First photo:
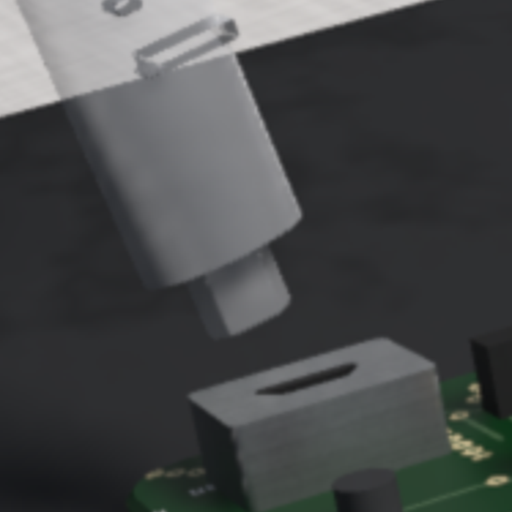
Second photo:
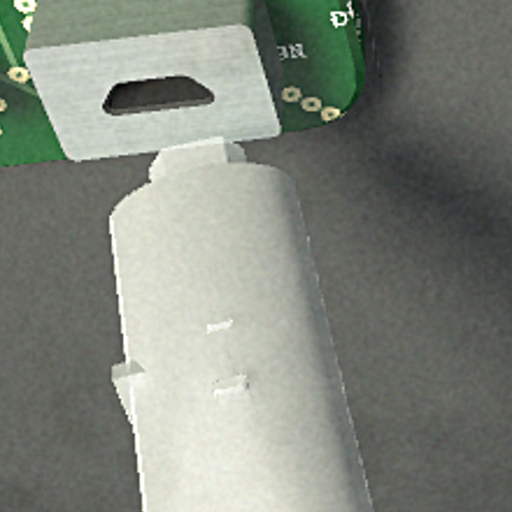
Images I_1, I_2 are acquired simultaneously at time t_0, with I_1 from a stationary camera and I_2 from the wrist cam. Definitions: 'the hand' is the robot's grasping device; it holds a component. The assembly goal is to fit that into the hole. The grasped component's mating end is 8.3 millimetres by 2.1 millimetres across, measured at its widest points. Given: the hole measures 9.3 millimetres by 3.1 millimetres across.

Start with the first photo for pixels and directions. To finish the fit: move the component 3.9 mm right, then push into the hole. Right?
No. Tilt the component's tail end 10.9° right and 2.8° away from the camera, pivoting on its tip. Turn it 2.3° counterclockwise, as seen from its tail end. Then make that move, and push it straight in.
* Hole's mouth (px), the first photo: [310, 380]
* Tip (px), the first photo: [254, 321]
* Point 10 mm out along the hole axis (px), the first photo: [288, 277]
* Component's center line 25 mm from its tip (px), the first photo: [145, 71]
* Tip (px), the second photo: [194, 150]
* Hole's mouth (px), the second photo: [156, 94]
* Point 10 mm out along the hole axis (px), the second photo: [144, 171]
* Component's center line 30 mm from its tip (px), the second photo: [240, 408]
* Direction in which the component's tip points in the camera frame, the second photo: [-0.31, -0.66, 0.68]
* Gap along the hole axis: 6.4 mm
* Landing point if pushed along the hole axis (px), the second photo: [199, 102]
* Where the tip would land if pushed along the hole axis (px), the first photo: [268, 387]
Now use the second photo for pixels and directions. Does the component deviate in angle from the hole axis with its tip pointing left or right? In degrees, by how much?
Left, 10.7°
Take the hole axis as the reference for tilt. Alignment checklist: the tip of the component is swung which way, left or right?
left
